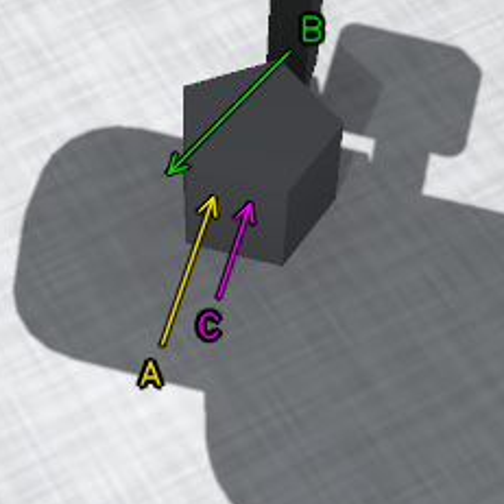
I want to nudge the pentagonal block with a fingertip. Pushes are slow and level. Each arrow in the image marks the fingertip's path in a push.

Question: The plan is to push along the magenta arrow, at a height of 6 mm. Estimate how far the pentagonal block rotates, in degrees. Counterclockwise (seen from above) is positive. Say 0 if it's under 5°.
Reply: 0
